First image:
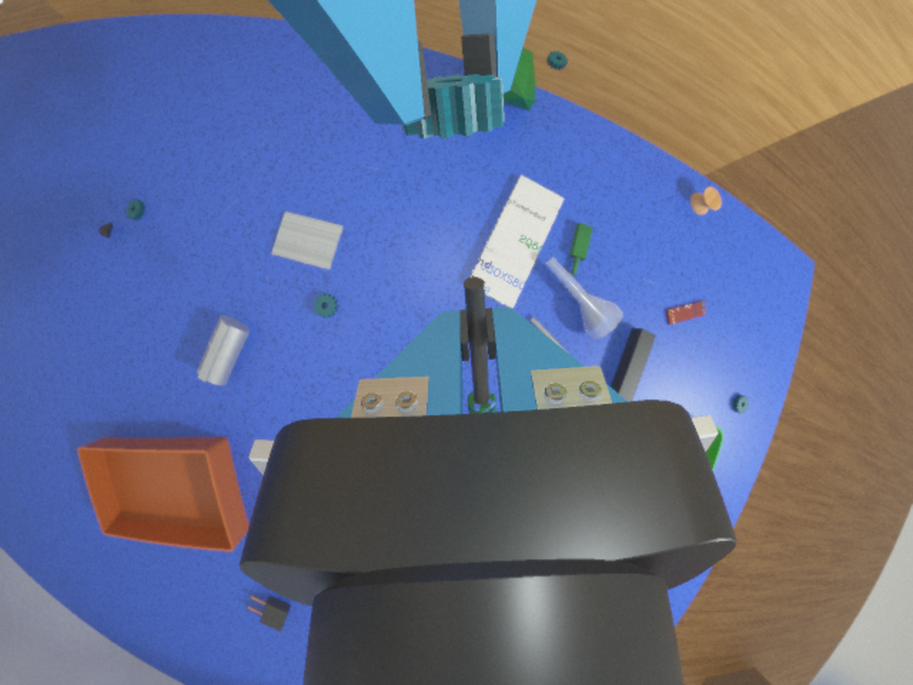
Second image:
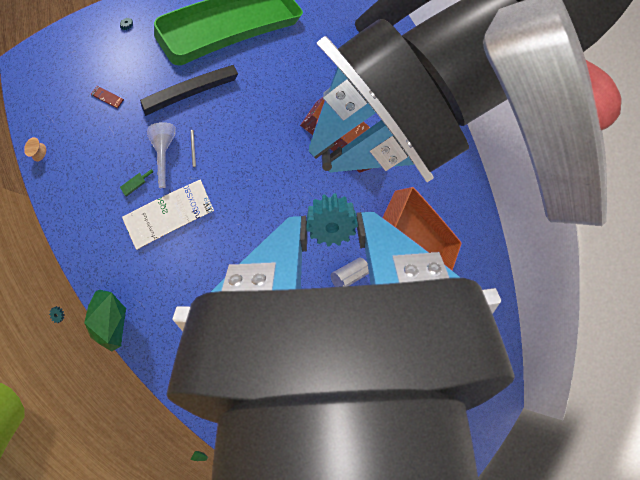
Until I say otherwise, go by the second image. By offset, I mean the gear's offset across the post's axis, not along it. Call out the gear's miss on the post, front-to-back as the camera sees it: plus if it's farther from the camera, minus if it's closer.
+2 mm
